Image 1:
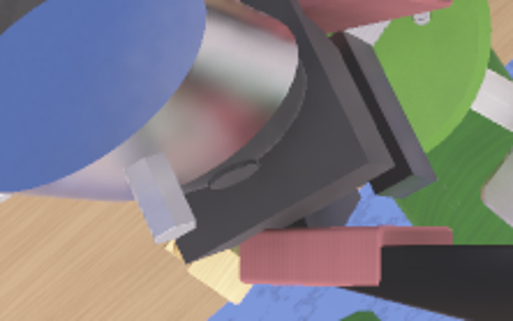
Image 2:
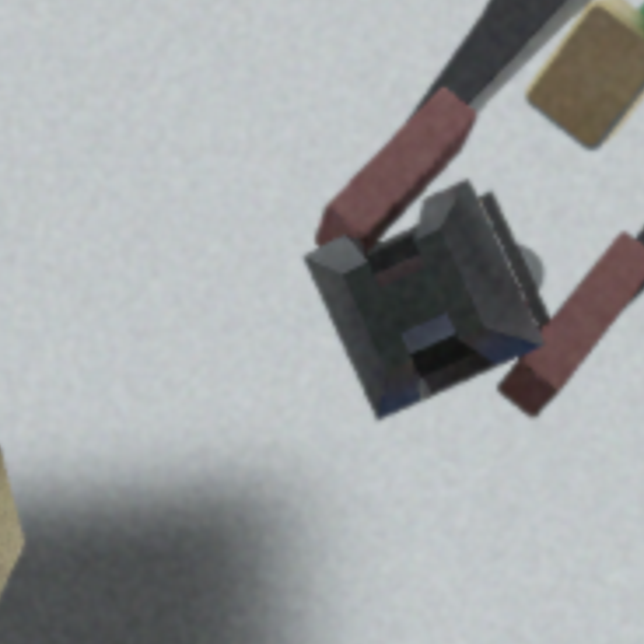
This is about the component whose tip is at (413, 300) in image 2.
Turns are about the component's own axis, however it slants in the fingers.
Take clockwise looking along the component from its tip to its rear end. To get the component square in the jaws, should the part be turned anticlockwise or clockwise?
anticlockwise
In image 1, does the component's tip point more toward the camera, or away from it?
away
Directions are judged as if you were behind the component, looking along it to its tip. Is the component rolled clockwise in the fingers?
no
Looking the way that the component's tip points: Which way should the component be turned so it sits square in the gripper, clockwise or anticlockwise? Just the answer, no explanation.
clockwise
